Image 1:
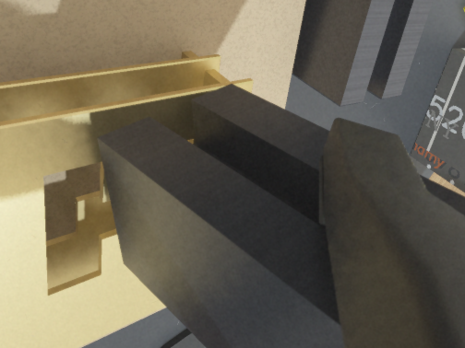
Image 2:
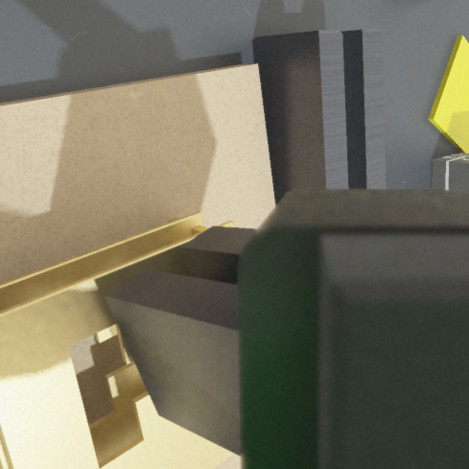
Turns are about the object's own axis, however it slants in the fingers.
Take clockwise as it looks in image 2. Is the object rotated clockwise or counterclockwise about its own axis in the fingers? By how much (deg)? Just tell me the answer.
Counterclockwise, 17°

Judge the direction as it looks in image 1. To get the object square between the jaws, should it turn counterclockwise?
No

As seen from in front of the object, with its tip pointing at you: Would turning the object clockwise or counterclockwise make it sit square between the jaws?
Counterclockwise
